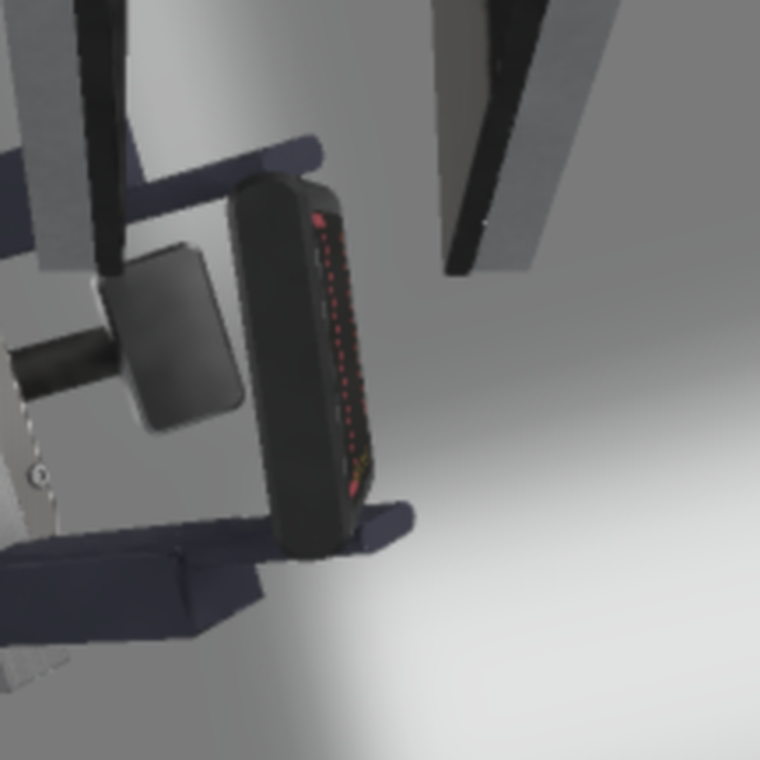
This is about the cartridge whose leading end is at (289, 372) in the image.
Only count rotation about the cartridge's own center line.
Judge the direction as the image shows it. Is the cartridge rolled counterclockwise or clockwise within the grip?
clockwise

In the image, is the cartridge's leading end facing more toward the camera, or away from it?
toward

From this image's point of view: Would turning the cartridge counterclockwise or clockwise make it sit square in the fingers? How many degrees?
7° counterclockwise

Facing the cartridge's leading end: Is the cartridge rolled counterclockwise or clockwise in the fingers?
clockwise

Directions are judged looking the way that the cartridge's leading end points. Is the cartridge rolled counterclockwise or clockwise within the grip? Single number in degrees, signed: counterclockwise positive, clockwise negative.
7
